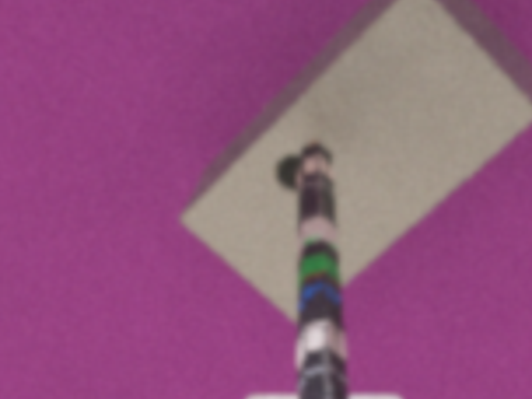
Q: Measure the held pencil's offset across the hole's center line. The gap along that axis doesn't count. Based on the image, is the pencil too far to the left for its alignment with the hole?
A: No
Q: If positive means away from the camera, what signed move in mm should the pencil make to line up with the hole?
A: +9 mm
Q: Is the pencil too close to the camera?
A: Yes.
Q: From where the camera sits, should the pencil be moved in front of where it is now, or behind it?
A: behind
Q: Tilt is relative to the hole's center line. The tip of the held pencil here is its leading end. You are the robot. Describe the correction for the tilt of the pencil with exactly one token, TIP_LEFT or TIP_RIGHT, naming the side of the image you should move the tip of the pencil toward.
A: TIP_RIGHT
